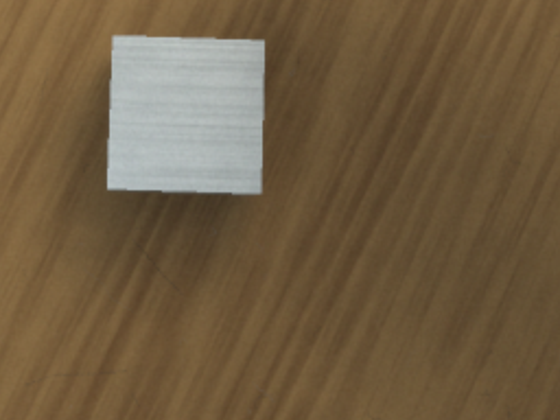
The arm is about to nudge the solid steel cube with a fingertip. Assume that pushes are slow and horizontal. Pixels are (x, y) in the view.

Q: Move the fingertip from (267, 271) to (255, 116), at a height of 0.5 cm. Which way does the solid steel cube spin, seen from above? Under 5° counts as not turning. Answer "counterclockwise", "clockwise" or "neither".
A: counterclockwise

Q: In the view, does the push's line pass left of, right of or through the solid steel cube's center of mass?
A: Right of it

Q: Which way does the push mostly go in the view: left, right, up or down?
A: up
